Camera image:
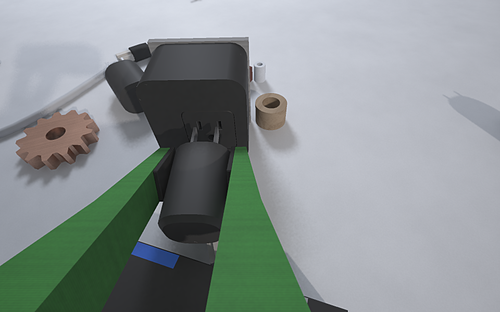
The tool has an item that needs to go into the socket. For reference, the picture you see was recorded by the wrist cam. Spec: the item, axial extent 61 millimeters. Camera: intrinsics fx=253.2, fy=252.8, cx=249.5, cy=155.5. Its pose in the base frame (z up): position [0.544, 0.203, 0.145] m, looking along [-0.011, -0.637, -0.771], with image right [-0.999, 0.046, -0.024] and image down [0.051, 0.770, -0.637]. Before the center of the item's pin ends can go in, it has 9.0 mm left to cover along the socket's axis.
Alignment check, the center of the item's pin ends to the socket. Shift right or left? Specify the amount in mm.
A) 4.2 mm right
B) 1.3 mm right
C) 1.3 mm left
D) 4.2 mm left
B
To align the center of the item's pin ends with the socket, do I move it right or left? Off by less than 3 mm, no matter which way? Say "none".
none
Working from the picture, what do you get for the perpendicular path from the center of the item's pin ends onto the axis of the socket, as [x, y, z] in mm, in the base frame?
[0.0, 0.0, -4.9]
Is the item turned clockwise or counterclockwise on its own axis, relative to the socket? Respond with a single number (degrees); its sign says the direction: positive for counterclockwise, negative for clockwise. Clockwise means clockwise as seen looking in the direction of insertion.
0.0
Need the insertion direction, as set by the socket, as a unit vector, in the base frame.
[-0.05, -1.00, 0.00]
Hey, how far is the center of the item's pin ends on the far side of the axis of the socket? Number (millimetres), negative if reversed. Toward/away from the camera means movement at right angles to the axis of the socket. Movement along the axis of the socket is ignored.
-4.7
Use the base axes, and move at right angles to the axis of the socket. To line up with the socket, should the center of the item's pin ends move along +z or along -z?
-z
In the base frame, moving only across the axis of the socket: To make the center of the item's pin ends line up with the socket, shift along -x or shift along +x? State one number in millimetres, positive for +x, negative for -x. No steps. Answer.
0.0
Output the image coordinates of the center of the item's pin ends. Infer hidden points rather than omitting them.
x=207, y=136
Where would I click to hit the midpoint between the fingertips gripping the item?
x=204, y=159
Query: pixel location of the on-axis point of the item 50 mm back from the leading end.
x=196, y=211
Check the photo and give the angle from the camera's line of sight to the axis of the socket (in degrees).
45.7°
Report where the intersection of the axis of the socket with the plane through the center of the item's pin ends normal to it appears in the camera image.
x=209, y=141
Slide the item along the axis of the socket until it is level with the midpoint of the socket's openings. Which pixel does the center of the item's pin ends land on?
x=209, y=126
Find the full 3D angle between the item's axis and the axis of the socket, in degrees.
0.3°
